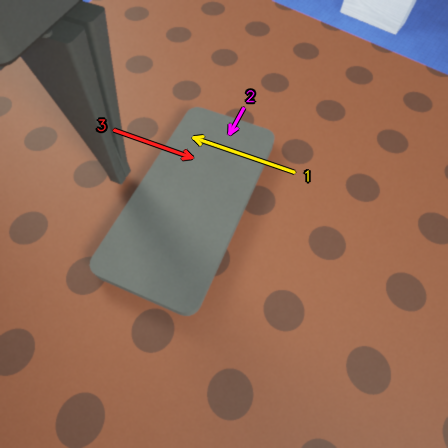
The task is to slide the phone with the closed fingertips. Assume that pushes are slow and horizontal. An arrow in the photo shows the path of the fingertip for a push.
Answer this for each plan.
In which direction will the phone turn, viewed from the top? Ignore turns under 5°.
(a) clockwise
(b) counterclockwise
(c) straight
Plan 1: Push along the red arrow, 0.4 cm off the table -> a
